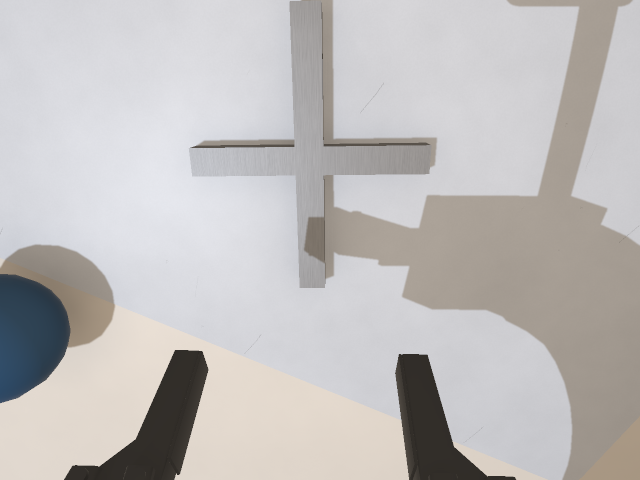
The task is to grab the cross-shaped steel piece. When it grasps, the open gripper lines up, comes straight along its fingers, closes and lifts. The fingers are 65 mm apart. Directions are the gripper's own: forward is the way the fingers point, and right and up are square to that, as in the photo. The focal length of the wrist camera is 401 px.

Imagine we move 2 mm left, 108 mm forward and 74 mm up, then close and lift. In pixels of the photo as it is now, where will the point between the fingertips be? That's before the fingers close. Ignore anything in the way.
(304, 43)

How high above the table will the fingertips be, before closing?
29 mm

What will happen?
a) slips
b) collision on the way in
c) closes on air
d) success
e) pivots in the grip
c

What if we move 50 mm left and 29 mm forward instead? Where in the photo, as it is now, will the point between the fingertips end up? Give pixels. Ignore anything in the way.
(180, 296)

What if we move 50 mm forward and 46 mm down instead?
(310, 328)

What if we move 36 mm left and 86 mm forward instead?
(240, 212)

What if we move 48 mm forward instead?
(307, 264)
